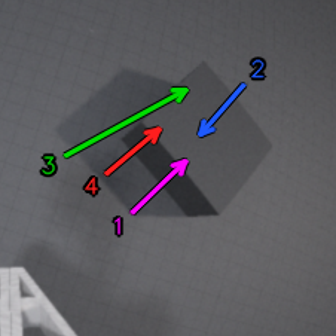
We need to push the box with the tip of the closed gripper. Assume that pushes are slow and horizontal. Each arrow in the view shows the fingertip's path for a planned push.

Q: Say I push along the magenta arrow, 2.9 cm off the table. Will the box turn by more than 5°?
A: No.
